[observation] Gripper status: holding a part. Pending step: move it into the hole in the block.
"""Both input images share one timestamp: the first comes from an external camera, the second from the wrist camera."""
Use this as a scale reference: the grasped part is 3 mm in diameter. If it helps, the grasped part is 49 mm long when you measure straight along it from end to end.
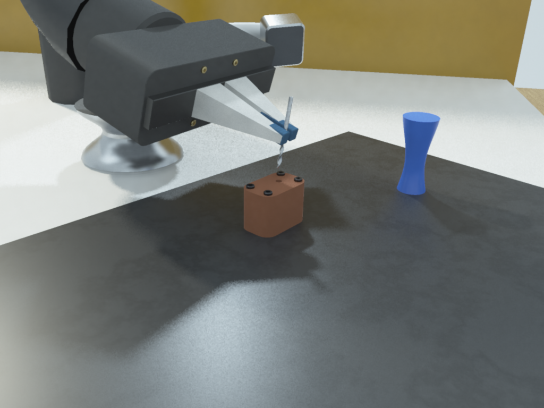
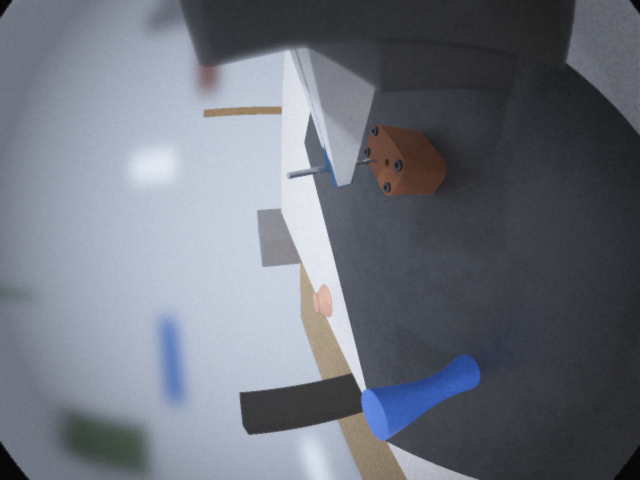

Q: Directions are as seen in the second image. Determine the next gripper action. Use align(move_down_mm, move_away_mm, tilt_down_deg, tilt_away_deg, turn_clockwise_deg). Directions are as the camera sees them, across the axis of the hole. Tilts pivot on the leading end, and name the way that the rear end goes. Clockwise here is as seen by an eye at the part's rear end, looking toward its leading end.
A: align(0.7, 2.3, -8, 13, 0)
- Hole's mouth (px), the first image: [278, 181]
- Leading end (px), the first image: [278, 168]
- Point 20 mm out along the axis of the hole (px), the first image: [279, 153]
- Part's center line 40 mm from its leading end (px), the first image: [288, 110]
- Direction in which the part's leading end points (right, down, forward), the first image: [-0.18, 0.96, 0.21]
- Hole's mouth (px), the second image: [387, 162]
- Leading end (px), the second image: [375, 160]
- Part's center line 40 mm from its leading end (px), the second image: [306, 172]
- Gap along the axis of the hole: 8.6 mm
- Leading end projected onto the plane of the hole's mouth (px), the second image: [389, 161]
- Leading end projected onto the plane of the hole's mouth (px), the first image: [277, 179]
